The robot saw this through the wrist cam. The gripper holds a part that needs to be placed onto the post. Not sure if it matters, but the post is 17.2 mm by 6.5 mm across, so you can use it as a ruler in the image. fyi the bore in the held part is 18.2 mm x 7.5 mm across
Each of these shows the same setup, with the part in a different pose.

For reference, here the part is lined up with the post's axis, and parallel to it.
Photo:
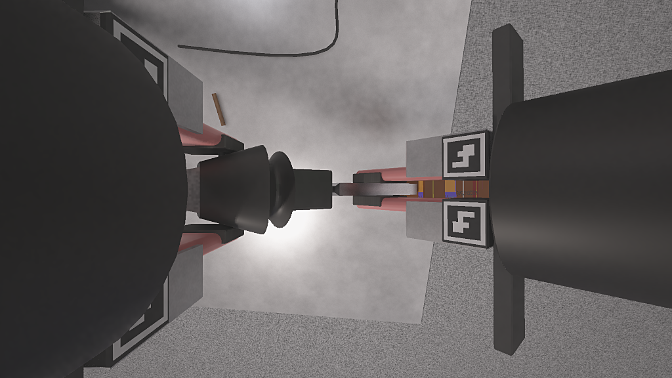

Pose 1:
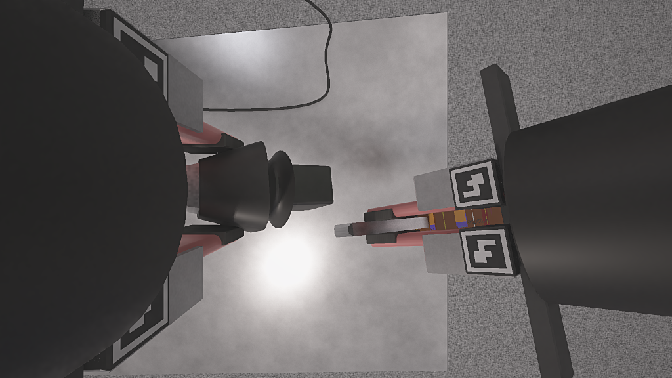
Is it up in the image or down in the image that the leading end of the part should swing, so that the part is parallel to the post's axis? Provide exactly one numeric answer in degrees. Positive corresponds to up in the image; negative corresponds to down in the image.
0
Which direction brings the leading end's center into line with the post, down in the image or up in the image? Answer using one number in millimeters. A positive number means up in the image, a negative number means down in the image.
-21.3
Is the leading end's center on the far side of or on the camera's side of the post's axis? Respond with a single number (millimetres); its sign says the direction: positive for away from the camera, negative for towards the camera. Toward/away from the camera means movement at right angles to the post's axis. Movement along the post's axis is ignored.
1.3
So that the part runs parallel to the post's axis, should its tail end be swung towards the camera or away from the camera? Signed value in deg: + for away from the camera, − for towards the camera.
0
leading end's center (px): (318, 189)
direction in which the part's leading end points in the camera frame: [0.86, 0.00, 0.51]

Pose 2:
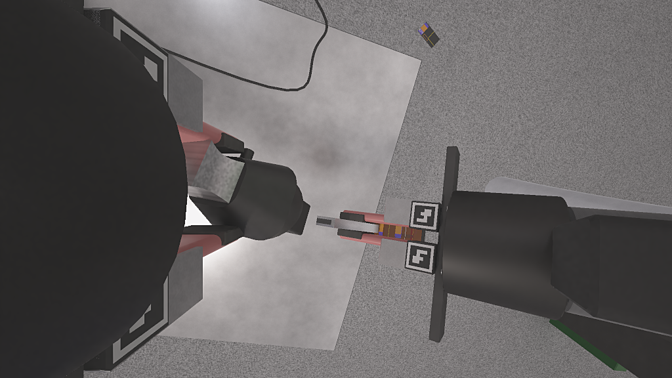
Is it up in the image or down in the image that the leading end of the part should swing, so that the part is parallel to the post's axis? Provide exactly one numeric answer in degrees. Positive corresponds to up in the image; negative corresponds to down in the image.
11
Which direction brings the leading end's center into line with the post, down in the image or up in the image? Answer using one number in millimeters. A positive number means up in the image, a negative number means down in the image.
0.1
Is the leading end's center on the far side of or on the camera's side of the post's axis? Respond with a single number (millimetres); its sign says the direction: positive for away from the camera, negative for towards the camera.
-1.7
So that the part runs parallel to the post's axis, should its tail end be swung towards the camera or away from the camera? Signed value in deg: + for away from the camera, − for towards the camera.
19
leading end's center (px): (285, 216)
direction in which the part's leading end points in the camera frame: [0.34, 0.37, 0.86]

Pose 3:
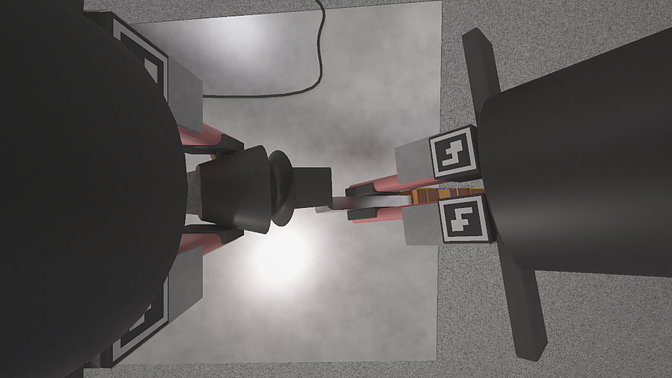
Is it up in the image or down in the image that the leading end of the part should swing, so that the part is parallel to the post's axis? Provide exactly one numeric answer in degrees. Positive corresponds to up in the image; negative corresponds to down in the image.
-3
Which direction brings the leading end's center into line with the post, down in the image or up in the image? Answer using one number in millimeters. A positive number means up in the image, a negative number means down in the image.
-9.6
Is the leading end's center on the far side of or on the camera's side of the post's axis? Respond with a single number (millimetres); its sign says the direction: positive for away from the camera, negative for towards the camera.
1.5
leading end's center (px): (318, 186)
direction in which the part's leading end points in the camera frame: [0.85, -0.05, 0.53]

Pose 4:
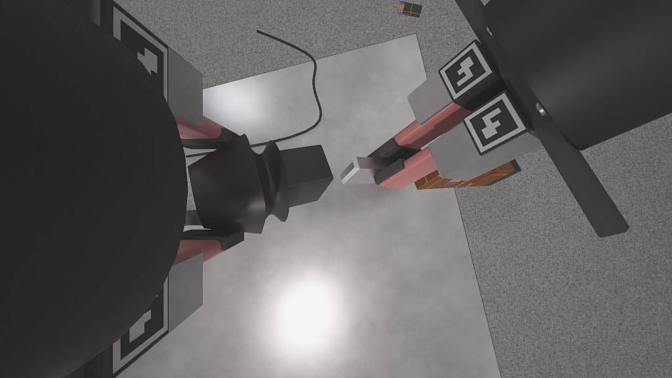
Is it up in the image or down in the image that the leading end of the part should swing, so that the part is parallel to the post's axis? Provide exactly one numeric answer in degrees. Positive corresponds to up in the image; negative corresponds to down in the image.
-10
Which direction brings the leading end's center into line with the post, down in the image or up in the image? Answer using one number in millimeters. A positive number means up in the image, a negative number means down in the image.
1.5
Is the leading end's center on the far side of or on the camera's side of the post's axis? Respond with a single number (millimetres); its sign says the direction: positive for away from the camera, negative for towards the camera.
3.3
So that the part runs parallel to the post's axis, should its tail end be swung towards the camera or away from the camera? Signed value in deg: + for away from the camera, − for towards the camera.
-4
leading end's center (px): (319, 174)
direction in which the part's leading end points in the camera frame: [0.89, -0.20, 0.42]

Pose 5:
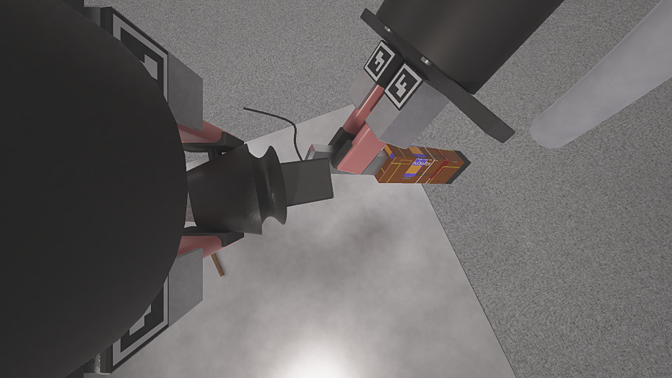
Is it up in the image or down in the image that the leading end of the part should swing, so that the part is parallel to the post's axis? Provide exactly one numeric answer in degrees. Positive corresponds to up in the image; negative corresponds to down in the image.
-10
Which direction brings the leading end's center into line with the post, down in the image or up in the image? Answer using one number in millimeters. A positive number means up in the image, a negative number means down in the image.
10.2
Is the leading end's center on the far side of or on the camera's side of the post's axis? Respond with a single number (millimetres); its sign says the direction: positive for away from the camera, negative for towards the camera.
-30.4
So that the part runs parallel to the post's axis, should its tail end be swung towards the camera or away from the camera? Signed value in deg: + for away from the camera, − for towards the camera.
-9
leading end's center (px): (320, 178)
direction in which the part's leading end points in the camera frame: [0.92, -0.16, 0.36]

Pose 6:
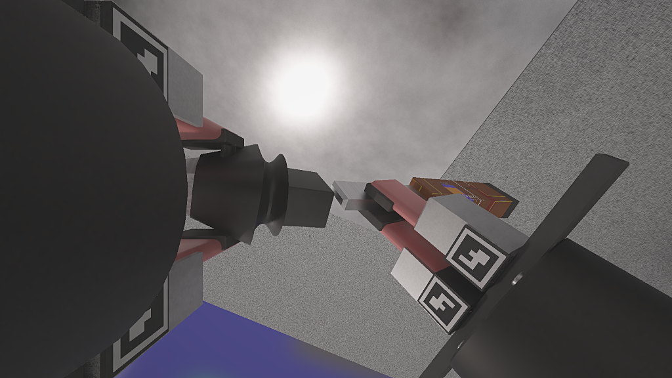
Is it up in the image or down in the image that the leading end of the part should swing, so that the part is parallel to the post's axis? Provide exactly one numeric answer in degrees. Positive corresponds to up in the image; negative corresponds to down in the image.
5
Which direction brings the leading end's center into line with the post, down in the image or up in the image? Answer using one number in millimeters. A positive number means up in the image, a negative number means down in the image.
1.9
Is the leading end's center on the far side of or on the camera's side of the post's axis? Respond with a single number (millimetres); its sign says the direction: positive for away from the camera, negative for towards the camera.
1.5
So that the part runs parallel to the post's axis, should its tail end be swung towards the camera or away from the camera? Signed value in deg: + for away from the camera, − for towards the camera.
-4
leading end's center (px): (320, 198)
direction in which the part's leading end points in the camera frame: [0.90, 0.12, 0.42]

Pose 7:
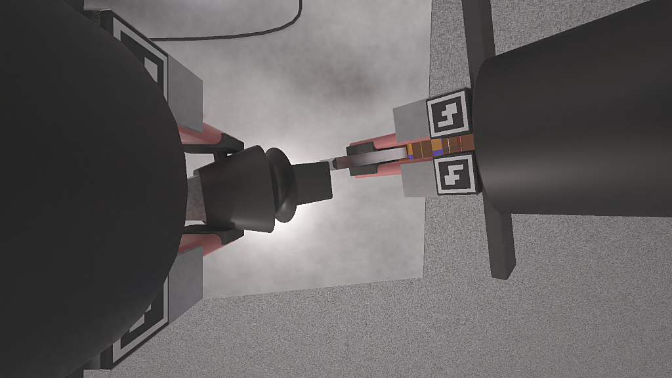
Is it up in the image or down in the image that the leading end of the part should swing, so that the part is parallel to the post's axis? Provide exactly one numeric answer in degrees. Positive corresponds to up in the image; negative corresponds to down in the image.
3
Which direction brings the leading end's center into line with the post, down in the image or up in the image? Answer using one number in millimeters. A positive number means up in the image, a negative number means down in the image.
6.6
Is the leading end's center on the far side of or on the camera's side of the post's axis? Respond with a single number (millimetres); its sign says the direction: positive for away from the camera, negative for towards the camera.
-4.7
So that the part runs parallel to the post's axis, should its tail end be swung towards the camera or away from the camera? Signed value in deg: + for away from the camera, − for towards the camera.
0
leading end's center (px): (316, 179)
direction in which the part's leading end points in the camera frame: [0.82, -0.14, 0.55]
